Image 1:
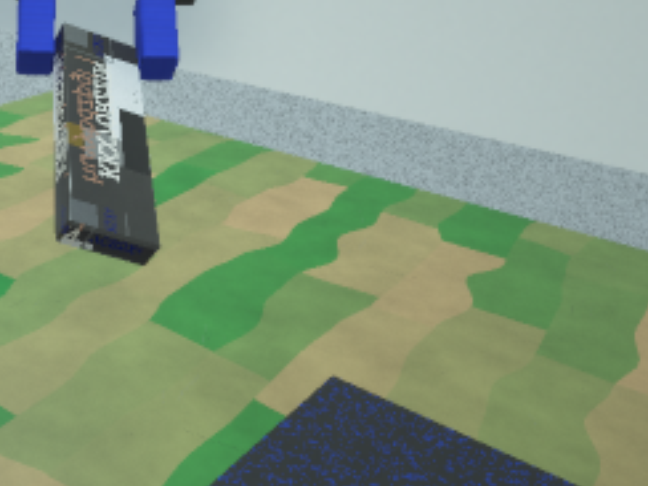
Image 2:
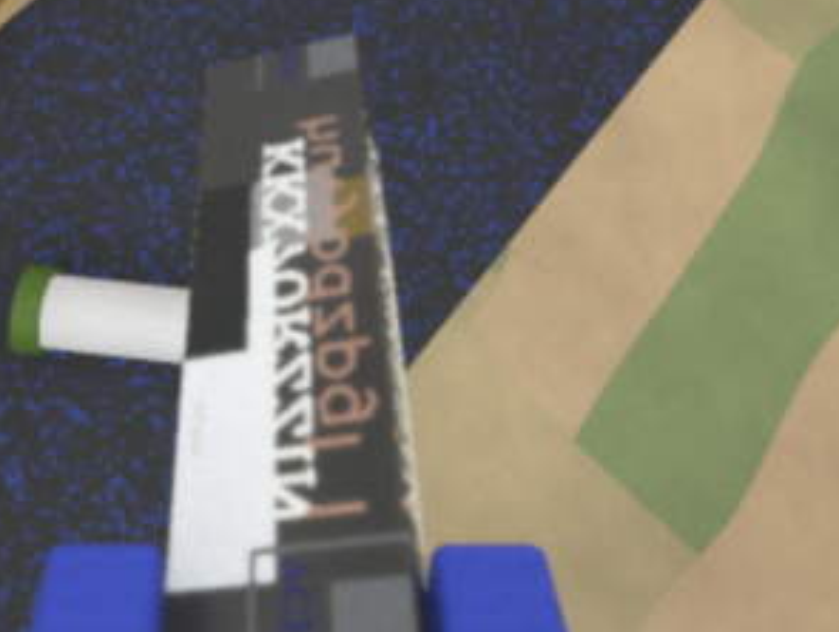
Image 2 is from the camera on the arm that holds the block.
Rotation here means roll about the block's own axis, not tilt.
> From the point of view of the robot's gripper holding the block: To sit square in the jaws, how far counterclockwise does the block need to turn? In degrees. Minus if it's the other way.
-18
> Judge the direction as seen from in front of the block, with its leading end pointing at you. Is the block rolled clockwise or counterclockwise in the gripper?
Clockwise
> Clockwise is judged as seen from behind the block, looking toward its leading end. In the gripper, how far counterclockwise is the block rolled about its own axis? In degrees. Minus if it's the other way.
18
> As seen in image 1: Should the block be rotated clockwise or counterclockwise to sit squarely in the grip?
Counterclockwise
